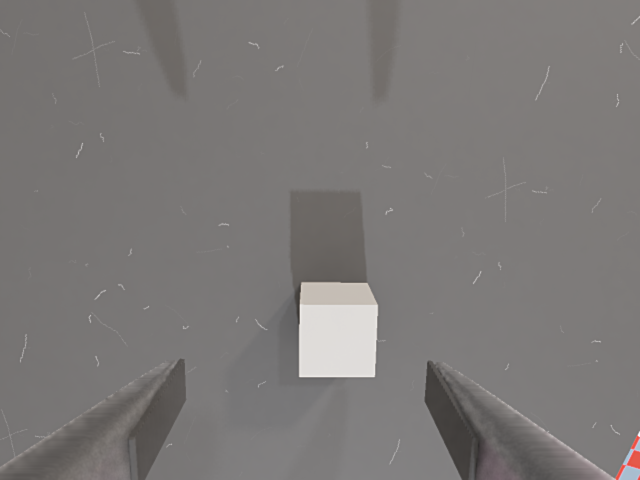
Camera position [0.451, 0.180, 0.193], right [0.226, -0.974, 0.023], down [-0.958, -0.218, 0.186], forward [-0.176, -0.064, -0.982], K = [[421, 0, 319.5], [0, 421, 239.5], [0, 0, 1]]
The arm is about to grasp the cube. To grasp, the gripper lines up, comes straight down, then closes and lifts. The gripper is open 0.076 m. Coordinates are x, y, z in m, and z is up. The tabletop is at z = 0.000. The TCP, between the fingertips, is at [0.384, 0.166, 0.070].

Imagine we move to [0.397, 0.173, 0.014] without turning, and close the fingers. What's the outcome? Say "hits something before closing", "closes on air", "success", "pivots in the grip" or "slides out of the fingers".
slides out of the fingers

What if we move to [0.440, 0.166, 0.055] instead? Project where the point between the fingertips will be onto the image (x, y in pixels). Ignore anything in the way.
[344, 201]

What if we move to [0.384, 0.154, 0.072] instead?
[343, 388]
